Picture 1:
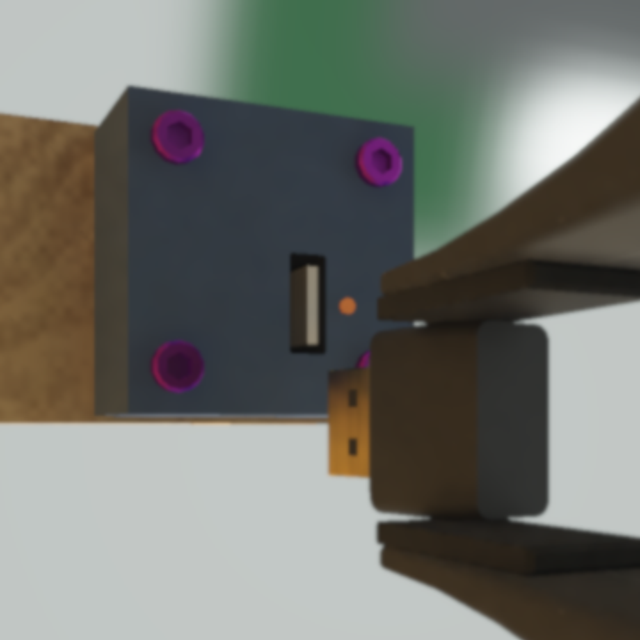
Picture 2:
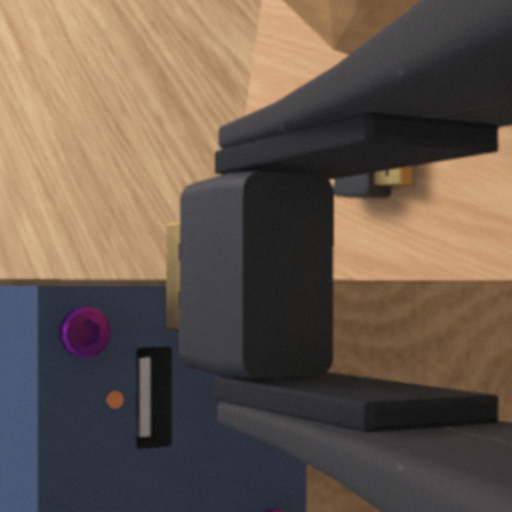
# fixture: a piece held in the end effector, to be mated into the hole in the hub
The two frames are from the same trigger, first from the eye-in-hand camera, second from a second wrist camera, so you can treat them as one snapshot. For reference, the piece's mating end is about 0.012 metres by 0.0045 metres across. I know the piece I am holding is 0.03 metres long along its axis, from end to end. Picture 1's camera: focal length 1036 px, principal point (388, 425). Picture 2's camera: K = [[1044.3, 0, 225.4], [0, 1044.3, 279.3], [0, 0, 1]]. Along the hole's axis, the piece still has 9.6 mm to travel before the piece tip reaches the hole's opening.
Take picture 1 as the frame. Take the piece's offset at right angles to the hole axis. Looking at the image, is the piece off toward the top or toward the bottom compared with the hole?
It's off toward the bottom of the image.
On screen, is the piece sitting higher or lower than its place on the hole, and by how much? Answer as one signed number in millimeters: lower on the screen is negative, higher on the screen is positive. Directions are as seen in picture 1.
-14.6 mm
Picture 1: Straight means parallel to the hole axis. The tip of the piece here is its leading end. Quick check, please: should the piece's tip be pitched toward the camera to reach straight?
No
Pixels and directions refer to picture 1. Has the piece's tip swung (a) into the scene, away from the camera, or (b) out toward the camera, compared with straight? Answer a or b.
b
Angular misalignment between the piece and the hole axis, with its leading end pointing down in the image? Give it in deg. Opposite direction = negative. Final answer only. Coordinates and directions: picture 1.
-1
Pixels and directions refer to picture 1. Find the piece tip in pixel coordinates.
(343, 423)
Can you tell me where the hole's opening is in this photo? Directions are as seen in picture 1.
(307, 304)
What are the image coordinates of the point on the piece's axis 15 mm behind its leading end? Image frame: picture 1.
(420, 421)
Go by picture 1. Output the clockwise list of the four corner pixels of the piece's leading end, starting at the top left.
(326, 370), (359, 371), (359, 475), (326, 475)
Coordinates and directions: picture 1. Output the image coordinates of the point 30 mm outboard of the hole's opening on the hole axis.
(423, 270)
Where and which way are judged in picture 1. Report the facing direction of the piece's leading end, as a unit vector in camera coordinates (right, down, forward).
[-0.56, 0.01, 0.83]
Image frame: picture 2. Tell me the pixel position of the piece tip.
(184, 276)
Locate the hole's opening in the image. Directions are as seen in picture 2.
(154, 397)
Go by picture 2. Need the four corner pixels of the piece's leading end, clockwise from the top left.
(165, 223), (203, 224), (203, 328), (165, 329)
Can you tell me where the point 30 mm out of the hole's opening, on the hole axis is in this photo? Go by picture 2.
(281, 426)
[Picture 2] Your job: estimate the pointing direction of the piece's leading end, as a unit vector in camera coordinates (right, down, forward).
[-0.34, 0.00, 0.94]
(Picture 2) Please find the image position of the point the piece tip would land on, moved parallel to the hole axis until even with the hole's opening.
(150, 277)
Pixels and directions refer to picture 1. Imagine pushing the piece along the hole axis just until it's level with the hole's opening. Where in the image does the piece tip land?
(311, 423)
